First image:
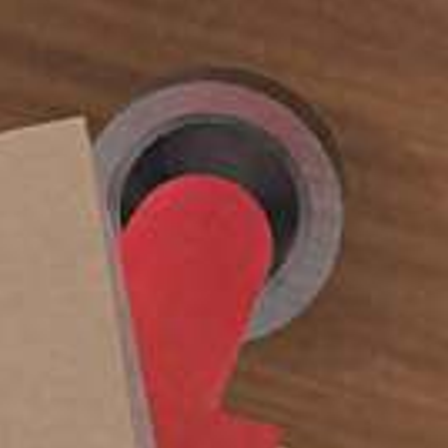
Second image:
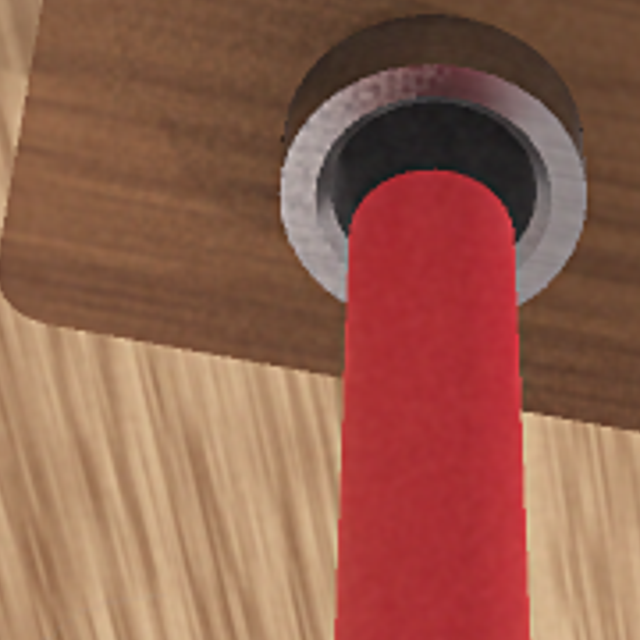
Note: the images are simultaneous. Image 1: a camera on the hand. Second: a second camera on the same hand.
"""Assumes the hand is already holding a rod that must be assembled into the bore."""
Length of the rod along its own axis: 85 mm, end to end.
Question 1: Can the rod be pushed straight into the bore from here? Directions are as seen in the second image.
Yes. It's lined up and straight, so slide it straight in.
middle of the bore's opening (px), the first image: (208, 214)
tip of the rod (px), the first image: (200, 246)
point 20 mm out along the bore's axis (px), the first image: (177, 276)
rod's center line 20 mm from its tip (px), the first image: (167, 312)
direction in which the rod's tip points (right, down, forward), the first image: [0.08, -0.11, 0.99]
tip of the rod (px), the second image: (431, 241)
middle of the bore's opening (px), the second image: (434, 199)
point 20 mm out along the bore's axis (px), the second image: (434, 374)
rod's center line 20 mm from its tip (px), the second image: (432, 425)
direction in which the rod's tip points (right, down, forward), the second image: [-0.08, -0.57, 0.81]
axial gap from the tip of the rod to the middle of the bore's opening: 6.5 mm
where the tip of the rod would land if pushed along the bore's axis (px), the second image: (431, 187)
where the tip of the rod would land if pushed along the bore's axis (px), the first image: (209, 226)
